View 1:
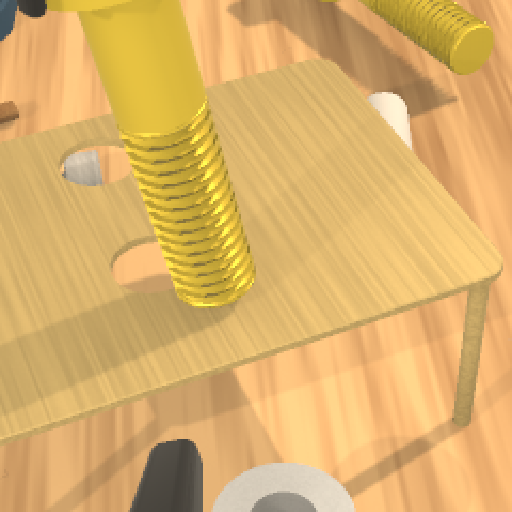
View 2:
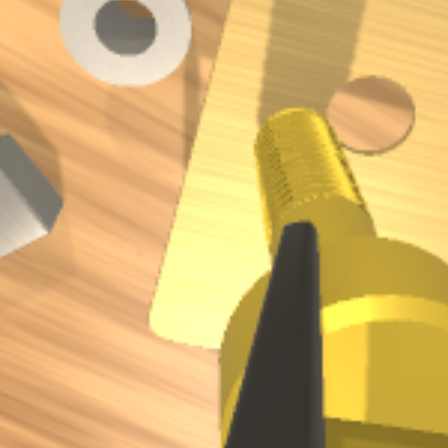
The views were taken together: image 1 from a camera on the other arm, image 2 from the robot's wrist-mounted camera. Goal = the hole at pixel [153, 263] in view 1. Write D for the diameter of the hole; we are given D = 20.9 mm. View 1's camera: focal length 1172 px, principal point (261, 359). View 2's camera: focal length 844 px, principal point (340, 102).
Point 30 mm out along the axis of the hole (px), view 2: (383, 184)
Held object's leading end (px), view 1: (216, 280)
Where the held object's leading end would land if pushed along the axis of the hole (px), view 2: (295, 140)
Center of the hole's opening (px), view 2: (371, 116)
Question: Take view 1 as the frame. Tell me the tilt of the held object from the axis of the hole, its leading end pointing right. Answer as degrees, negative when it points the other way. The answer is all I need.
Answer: +10
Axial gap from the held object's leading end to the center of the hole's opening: 3 mm
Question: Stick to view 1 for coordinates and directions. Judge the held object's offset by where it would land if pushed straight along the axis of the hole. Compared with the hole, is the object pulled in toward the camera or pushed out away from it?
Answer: Pulled in
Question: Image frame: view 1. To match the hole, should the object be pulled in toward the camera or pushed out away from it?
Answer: Pushed out
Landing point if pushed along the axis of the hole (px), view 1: (217, 289)
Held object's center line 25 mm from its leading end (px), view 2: (307, 189)
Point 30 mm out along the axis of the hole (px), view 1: (139, 162)
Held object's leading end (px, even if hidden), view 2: (295, 146)
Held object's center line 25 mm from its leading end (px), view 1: (190, 198)
